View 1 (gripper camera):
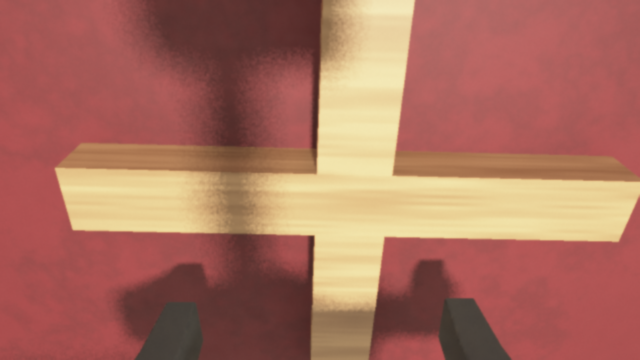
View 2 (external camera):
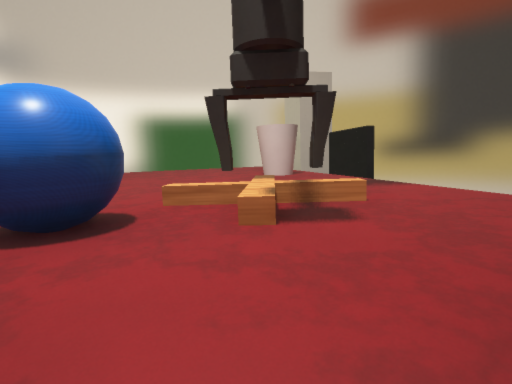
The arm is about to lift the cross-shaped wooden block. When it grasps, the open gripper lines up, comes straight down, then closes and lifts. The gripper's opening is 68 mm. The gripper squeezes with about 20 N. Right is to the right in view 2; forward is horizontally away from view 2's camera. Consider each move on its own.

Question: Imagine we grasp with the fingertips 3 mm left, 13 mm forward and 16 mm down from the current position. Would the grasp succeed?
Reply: Yes

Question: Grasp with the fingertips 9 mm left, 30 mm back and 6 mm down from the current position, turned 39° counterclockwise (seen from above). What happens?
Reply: The fingers miss it, and close on air.

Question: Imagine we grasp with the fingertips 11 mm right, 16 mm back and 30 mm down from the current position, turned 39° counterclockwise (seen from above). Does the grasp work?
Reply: No.

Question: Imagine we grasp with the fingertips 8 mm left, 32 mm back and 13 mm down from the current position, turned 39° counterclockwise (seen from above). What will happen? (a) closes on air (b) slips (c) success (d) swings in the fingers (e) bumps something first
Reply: c

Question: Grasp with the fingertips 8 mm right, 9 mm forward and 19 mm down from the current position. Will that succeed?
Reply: Yes.

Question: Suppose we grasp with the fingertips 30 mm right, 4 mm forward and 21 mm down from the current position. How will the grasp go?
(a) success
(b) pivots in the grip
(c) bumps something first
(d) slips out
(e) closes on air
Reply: c

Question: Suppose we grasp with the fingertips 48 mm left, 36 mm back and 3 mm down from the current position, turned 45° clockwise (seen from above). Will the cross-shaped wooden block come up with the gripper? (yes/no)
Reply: no
